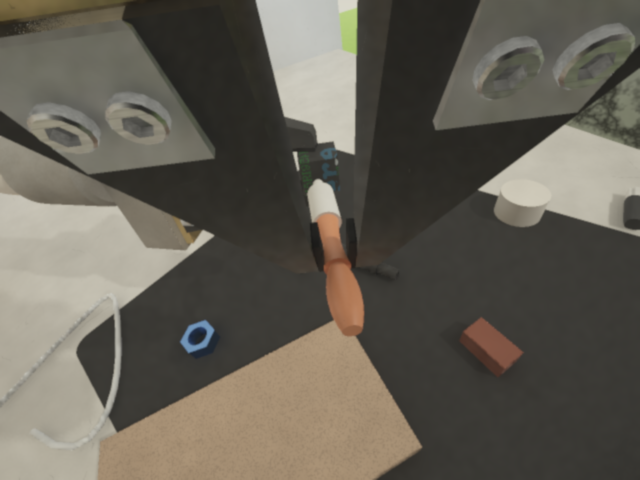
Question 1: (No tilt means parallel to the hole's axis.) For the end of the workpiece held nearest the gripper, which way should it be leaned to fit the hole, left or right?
left

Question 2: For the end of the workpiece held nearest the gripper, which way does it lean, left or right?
right

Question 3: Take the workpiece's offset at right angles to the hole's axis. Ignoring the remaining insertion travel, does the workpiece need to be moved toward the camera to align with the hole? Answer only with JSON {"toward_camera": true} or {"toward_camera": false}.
{"toward_camera": false}

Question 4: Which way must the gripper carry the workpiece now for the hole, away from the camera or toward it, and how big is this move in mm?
Away from the camera, 3.9 mm.

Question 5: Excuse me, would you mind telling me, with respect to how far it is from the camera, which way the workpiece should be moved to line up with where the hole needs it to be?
Farther from the camera
